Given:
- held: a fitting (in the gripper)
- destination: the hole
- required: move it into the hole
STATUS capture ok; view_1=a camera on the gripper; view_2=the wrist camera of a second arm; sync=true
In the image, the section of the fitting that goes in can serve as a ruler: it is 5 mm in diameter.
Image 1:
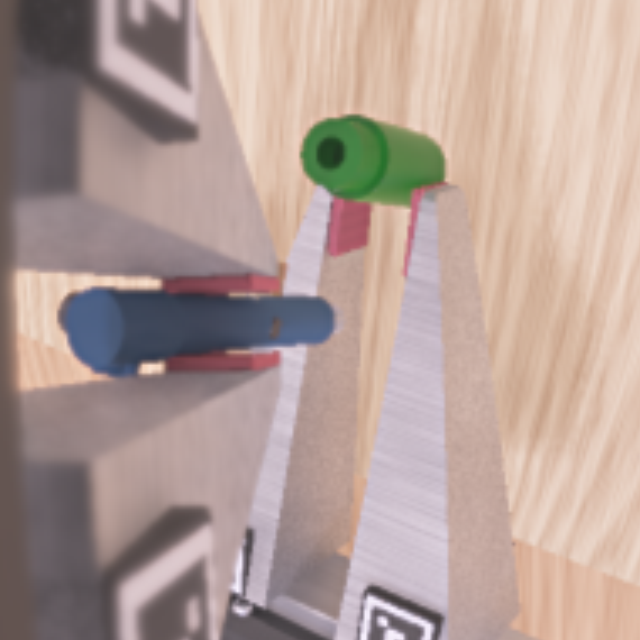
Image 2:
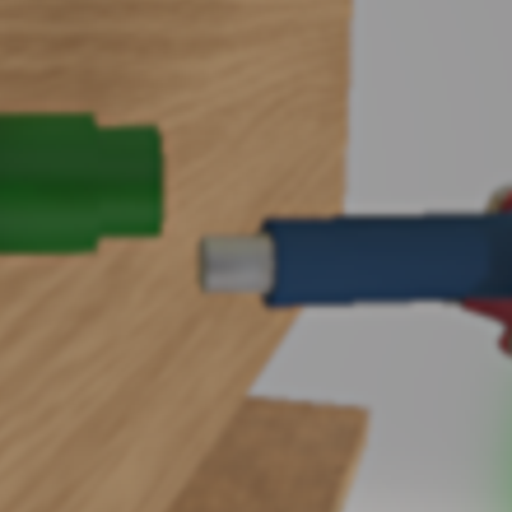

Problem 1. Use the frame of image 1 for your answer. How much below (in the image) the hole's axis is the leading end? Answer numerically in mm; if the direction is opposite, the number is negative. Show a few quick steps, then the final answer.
Leading end at (332, 319), hole at (330, 153)
Gap along the axis ≈ 0.2 mm
Pushed straight in, it lands at (332, 319)
Its miss has a component of 166.5 px down in the image
Scale that way ≈ 6.03 px/mm
Offset = 166.5 / 6.03 = 27.6 mm
=> 27.6
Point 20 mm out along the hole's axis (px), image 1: (261, 139)
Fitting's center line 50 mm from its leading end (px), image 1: (127, 326)
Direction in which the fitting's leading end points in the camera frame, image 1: [0.53, -0.03, 0.85]
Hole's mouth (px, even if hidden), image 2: (157, 181)
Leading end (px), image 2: (202, 264)
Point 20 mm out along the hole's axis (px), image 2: (343, 177)
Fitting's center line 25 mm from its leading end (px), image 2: (476, 256)
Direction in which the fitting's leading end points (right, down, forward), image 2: [-1.00, 0.02, -0.04]
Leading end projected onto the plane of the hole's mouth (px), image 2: (199, 264)
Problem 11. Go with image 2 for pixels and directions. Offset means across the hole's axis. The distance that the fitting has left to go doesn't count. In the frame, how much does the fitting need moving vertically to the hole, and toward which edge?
7.9 mm, toward the top edge
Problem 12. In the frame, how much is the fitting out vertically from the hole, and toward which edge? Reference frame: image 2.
7.9 mm, toward the bottom edge
